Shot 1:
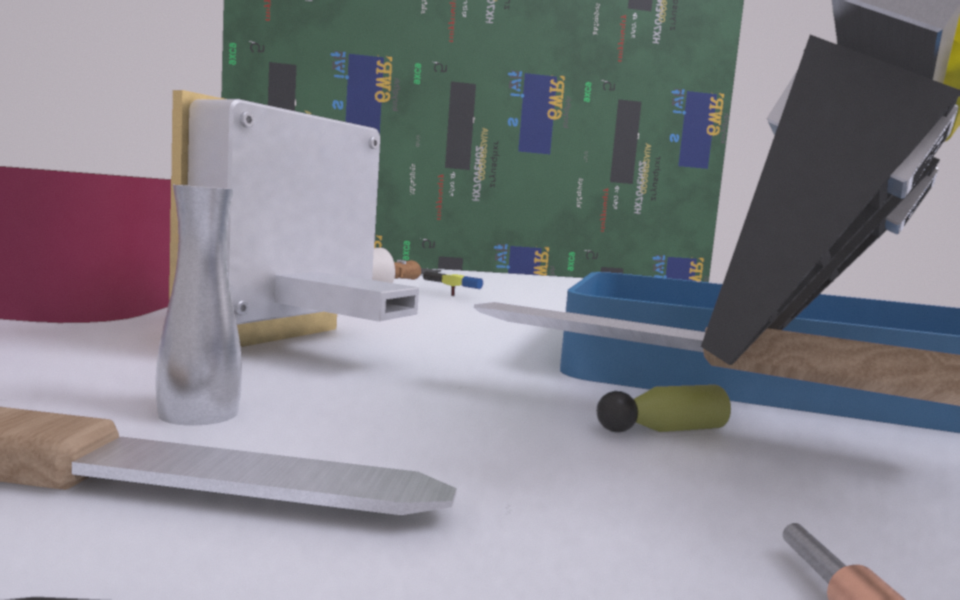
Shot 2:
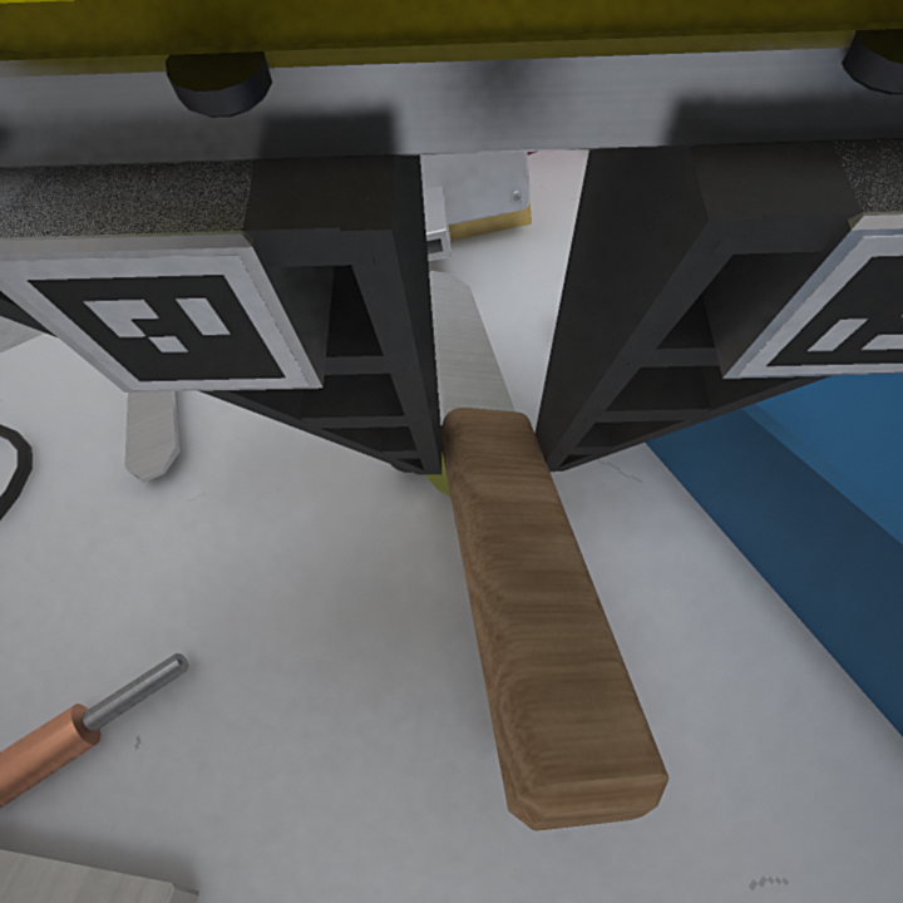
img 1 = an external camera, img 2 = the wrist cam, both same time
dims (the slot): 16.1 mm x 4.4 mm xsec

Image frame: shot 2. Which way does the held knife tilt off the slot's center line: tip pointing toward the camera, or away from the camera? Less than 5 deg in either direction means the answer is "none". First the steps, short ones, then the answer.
Tip at (440, 274)
50 mm back along its center line: (468, 372)
If it were straight, that would be at (447, 375)
The difference has a component of 2.0 px toward the camera
At about 3.88 px/mm, that's 2.0 / 3.88 = 0.5 mm
Its rear end leans asin(0.5 / 50) = 1° that way, so its tip points away from the camera
So: none

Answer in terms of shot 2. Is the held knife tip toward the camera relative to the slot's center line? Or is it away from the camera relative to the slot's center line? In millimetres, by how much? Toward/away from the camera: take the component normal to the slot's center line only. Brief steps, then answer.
Shot 2: tip at (440, 274), slot at (417, 249)
Shot 1: tip at (477, 308), slot at (400, 303)
Let g be the gap along the axis, d the offset away from shot 2's camera, and s the offset to the right in shot 2
s ≈ 6.7 mm
In shot 2 it looks 6.3 mm out along the axis: 0.38 g + 0.93 d - 0.05 s = 6.3
In shot 1 it looks 23.2 mm out along the axis: 0.83 g + 0.56 s = 23.2
Solving: g = 23.4 mm, d = -2.4 mm
So: Toward, 2.4 mm

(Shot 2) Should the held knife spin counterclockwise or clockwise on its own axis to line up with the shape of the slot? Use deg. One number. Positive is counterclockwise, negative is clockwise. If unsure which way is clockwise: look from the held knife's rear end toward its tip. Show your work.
Across its tip, its midline runs from (431, 272) to (450, 275)
Matched to the slot, that would run from (431, 276) to (450, 271)
So it's rolled about 23° clockwise
So: +23

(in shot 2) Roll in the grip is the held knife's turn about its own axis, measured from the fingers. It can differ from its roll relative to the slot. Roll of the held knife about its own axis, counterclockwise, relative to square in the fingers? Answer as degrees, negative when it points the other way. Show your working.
Across its tip, its midline runs from (431, 272) to (450, 275)
Square in the fingers, that would run from (430, 274) to (450, 273)
So it's rolled about 14° clockwise
So: -14

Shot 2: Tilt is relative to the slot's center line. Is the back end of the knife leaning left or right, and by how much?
Right, 5°

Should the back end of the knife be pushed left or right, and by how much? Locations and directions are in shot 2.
Left, 5°
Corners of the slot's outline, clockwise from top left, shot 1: (385, 299), (415, 295), (414, 308), (385, 313)
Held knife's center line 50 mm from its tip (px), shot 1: (640, 333)
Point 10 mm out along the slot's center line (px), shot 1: (427, 308)
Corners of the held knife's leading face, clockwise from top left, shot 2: (431, 270), (450, 273), (449, 277), (430, 274)
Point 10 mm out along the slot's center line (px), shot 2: (417, 263)
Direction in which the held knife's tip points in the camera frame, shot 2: [-0.14, -0.67, 0.73]
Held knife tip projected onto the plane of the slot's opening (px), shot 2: (438, 241)
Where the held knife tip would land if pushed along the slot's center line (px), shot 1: (413, 298)
